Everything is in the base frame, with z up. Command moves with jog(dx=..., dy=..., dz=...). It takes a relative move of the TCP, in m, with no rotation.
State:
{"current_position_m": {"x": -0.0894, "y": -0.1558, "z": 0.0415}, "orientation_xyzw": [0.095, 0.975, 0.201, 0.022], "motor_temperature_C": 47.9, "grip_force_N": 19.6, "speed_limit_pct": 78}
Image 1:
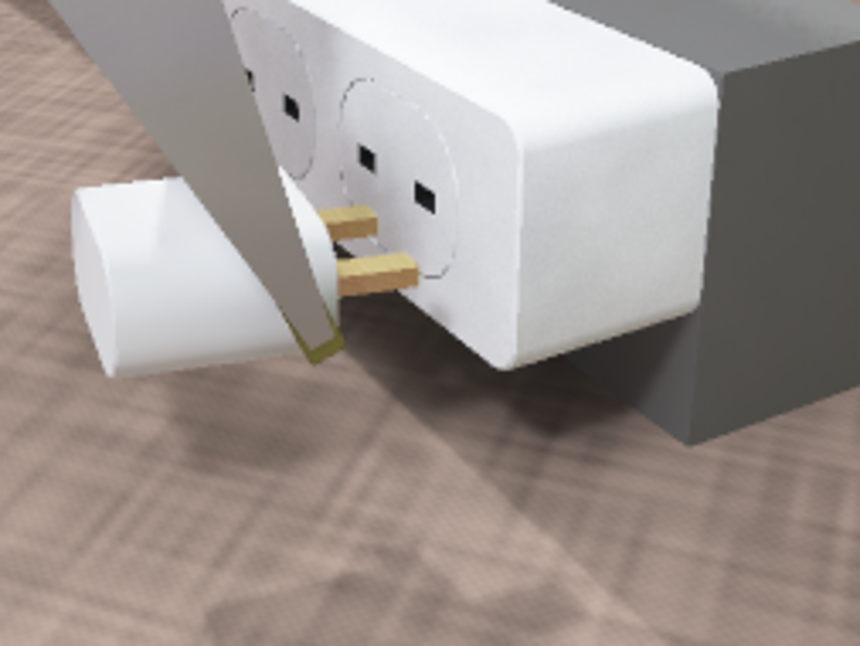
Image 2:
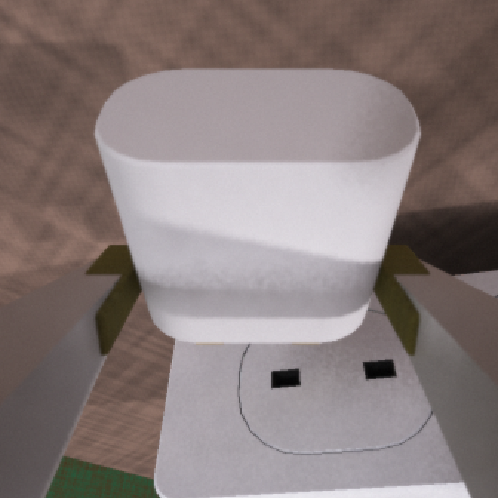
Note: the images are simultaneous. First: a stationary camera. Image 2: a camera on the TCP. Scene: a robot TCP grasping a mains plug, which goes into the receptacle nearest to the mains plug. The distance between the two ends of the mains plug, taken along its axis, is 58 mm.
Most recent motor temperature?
47.9 C
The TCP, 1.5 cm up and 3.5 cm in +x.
jog(dx=0.0350, dy=0.0000, dz=0.0150)
